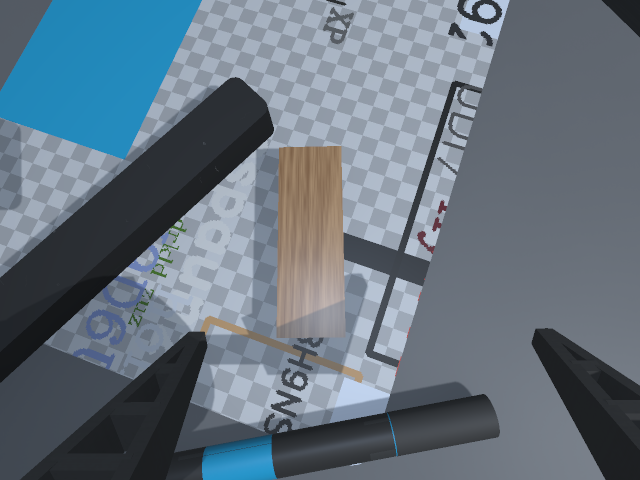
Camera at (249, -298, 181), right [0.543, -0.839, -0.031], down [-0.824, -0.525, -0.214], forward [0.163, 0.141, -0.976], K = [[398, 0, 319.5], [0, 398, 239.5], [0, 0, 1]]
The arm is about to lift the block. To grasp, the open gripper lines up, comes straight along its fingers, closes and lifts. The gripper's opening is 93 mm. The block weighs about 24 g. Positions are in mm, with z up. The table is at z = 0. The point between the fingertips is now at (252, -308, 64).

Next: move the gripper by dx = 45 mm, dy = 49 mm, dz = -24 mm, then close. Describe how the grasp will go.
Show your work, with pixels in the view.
Open fingertips: (192, 163) and (437, 158)
Their height above the table: 40 mm
Way in: clear.
Between the pads: nothing. They close 27 mm short of it.
Answer: The fingers miss it, and close on air.
